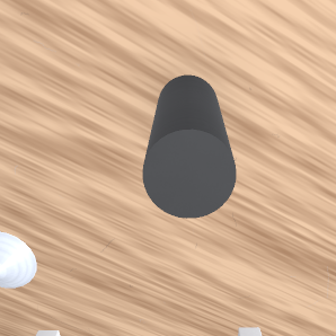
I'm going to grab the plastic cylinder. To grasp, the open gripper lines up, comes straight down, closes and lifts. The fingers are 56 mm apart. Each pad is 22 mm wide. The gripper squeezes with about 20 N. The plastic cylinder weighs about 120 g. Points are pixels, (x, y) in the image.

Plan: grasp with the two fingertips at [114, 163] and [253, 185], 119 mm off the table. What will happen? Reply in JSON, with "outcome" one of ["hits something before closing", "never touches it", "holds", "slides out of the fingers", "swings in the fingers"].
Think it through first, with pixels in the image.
Way in: clear.
Between the pads: nothing. They close 4 mm short of it.
Answer: {"outcome": "never touches it"}
